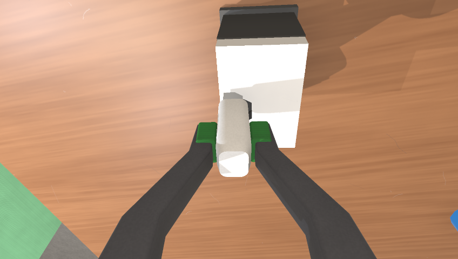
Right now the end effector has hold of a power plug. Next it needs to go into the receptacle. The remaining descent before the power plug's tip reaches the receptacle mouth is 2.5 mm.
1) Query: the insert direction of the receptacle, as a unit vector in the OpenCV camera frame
[0.06, -0.61, 0.79]
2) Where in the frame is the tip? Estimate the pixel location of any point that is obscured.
[233, 104]
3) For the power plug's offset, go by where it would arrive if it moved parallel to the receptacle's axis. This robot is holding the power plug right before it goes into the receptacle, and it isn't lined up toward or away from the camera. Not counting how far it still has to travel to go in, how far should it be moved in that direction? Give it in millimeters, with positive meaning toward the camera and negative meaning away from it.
-6.0 mm
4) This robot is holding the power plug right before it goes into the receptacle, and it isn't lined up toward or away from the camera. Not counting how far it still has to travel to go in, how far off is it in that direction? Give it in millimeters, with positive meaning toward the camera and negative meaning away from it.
+6.0 mm
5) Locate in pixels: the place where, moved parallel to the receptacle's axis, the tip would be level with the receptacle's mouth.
[233, 101]
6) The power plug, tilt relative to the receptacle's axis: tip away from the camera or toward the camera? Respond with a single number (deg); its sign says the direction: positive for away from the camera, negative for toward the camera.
0
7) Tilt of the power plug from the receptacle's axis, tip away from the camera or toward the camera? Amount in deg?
0 degrees
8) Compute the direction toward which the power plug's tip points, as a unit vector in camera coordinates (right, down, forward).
[0.01, -0.61, 0.79]
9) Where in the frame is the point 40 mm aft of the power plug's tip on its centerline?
[233, 149]
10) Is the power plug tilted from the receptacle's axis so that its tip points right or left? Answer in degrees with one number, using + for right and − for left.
-3
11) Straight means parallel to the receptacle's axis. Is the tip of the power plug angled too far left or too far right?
Too far left
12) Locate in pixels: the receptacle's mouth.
[242, 110]
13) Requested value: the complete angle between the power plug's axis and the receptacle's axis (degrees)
3 degrees
